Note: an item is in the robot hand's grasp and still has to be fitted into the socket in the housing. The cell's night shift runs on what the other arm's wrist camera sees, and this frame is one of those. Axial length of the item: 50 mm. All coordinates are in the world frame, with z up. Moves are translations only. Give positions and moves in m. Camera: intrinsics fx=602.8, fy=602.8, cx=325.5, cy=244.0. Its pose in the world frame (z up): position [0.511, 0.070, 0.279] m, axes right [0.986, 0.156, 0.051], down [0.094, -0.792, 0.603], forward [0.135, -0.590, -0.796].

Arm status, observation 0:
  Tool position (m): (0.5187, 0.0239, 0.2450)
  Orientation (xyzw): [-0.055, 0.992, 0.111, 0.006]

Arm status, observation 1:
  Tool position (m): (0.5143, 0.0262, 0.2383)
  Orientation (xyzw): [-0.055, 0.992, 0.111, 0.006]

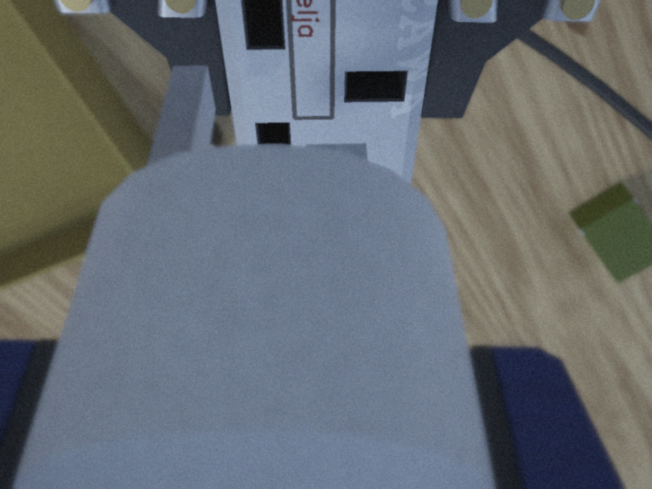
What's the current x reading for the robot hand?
0.5143
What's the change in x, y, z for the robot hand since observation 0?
(-0.0044, 0.0023, -0.0067)
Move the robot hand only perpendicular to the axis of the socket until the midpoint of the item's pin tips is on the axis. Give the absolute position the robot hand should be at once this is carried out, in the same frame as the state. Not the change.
(0.5217, 0.0240, 0.2378)
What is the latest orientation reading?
[-0.055, 0.992, 0.111, 0.006]
